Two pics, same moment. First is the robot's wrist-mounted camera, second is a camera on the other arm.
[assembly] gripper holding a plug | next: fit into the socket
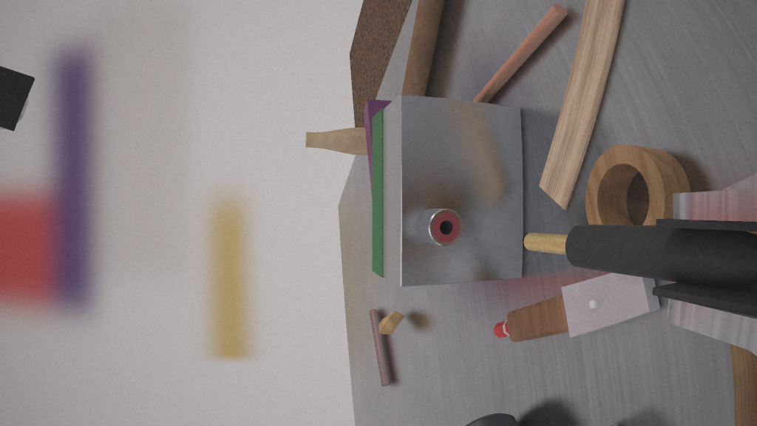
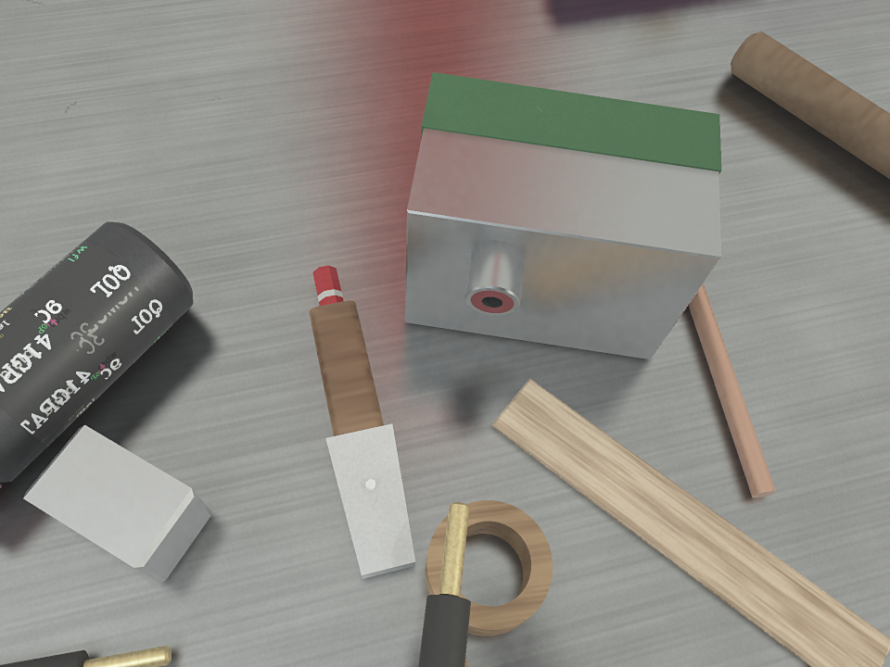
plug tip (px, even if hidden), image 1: (529, 241)
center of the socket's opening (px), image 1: (446, 227)
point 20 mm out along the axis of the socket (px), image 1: (474, 230)
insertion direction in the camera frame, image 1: [-0.24, 0.00, 0.97]
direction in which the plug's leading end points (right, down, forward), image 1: [-0.23, 0.02, 0.97]
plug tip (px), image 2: (459, 504)
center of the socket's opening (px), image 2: (492, 302)
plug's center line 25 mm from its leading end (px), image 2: (444, 639)
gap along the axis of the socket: 46.1 mm
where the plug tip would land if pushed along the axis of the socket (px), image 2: (486, 303)
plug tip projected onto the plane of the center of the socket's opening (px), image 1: (448, 231)
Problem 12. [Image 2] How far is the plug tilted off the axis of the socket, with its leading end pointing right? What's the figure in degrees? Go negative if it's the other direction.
-1.3
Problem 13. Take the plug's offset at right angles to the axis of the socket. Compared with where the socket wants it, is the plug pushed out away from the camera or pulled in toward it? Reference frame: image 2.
Pushed out
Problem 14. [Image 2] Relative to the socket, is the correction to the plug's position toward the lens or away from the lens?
Toward the lens
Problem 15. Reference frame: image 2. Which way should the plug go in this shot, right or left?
It should go right.
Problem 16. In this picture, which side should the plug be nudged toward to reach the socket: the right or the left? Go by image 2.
It should be nudged toward the right.
